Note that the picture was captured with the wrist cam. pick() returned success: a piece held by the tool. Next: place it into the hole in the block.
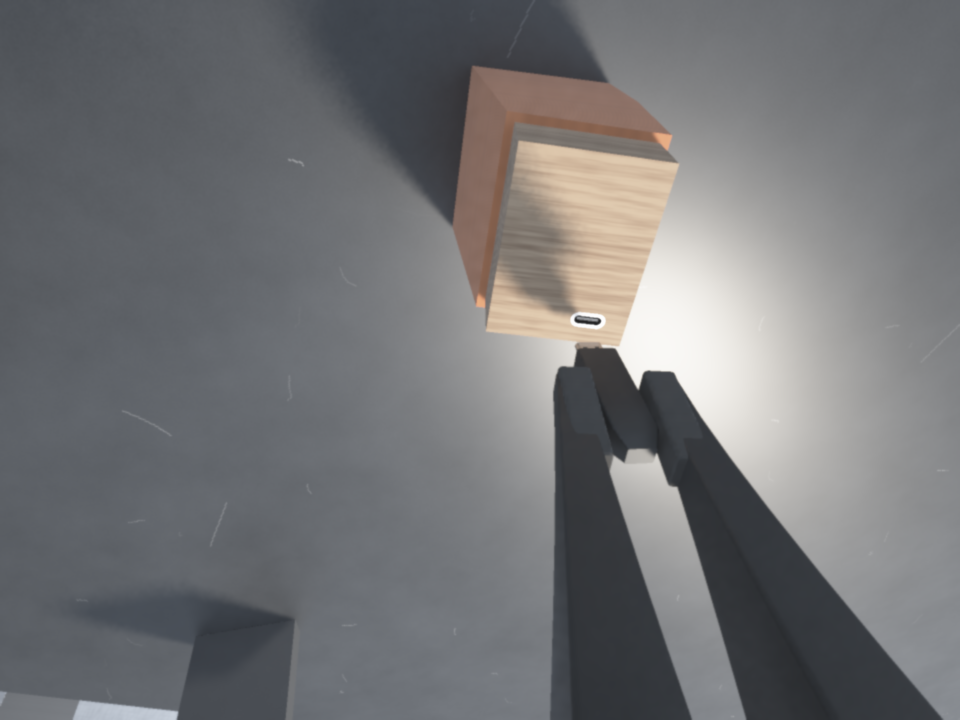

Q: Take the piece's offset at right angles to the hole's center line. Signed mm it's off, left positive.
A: 2 mm
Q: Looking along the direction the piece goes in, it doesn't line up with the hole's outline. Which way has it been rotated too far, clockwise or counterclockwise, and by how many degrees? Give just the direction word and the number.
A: counterclockwise 4
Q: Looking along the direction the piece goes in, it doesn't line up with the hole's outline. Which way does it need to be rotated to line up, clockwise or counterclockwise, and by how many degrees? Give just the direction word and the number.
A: clockwise 4
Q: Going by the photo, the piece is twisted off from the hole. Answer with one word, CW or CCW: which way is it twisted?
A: CCW
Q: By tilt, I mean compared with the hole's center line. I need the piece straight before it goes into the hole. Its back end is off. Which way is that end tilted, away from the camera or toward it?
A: Away from the camera.
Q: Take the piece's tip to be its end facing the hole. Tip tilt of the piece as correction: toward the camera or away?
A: As correction, the tip should be tilted 3° away from the camera.
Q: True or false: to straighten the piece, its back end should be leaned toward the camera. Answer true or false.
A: true
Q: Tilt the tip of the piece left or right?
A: Right
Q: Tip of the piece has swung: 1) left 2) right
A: 1
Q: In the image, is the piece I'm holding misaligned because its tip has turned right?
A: No
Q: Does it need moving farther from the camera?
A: No.
